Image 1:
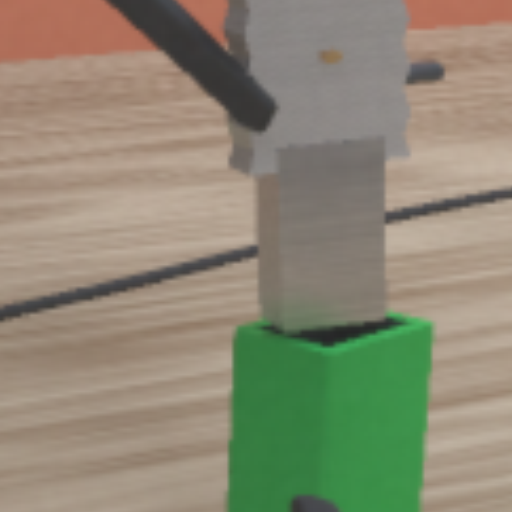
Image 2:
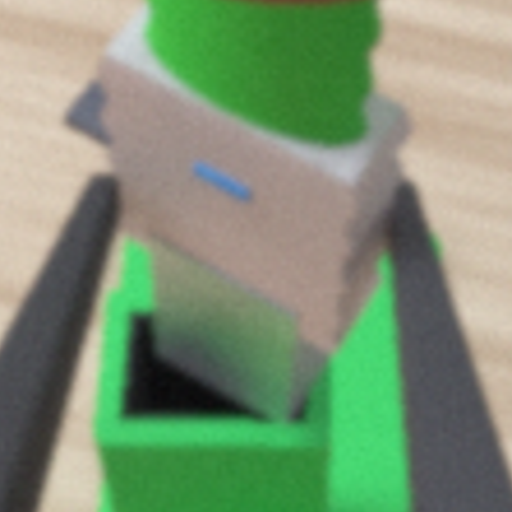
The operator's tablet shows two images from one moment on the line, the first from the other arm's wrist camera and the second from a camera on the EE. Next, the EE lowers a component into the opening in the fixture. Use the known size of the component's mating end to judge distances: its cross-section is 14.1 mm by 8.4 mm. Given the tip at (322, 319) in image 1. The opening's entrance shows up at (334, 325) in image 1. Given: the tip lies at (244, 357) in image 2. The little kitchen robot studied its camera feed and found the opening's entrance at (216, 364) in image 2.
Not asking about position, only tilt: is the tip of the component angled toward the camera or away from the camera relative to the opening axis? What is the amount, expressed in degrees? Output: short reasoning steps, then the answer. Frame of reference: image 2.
Tip at (244, 357)
50 mm back along its center line: (256, 45)
If it were straight, that would be at (225, 7)
The difference has a component of 38.4 px toward the camera
At about 11.46 px/mm, that's 38.4 / 11.46 = 3.4 mm
Its back end leans asin(3.4 / 50) = 4° that way, so its tip points away from the camera
Answer: 4° away

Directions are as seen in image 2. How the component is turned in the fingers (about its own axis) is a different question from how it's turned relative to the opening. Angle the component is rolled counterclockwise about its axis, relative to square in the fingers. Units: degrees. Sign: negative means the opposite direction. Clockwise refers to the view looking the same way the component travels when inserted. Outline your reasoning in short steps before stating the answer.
Across its tip, its midline runs from (184, 323) to (305, 392)
Square in the fingers, that would run from (173, 355) to (315, 359)
So it's rolled about 30° clockwise
Answer: -30

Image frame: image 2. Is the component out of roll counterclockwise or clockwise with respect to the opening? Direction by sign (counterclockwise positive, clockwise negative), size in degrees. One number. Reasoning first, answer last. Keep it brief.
Across its tip, its midline runs from (184, 323) to (305, 392)
Matched to the opening, that would run from (173, 355) to (315, 359)
So it's rolled about 30° clockwise
Answer: -30

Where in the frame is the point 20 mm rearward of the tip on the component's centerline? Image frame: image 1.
(318, 165)

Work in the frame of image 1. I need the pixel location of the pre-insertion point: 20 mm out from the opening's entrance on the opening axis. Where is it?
(343, 172)

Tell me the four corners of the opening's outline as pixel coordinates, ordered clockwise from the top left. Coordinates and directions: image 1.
(264, 328), (341, 307), (404, 322), (327, 345)

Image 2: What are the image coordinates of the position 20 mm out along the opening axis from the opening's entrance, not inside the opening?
(206, 252)

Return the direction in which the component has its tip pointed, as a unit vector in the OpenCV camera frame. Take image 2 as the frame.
[-0.08, 0.51, 0.86]

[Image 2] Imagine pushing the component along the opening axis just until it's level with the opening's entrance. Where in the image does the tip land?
(244, 364)

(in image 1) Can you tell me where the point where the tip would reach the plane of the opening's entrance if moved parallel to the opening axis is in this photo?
(322, 329)
